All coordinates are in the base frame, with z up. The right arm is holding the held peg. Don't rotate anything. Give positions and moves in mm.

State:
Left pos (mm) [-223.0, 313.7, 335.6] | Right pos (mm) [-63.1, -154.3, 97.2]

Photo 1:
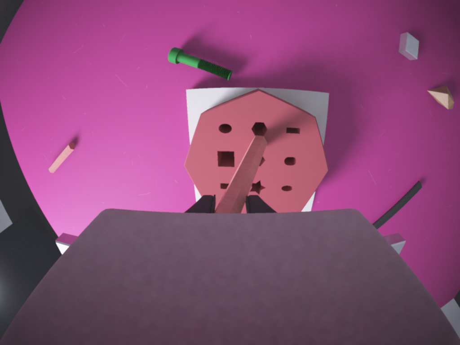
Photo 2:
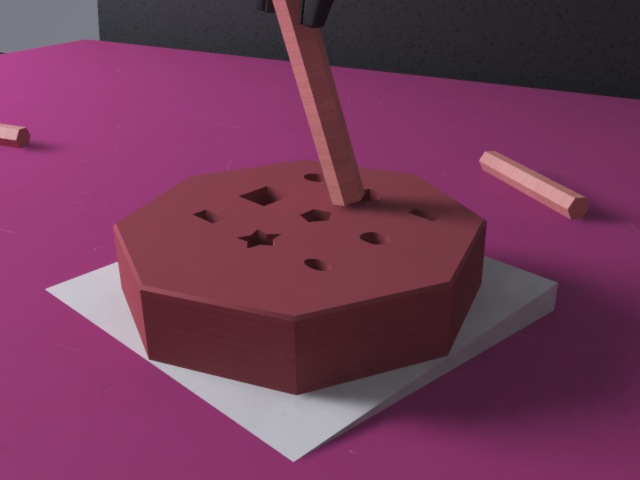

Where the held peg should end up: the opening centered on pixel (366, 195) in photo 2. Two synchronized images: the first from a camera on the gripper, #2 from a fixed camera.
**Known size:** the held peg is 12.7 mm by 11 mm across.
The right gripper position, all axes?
[-63.1, -154.3, 97.2]
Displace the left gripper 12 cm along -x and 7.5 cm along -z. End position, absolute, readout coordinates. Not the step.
[-343.0, 313.7, 260.6]
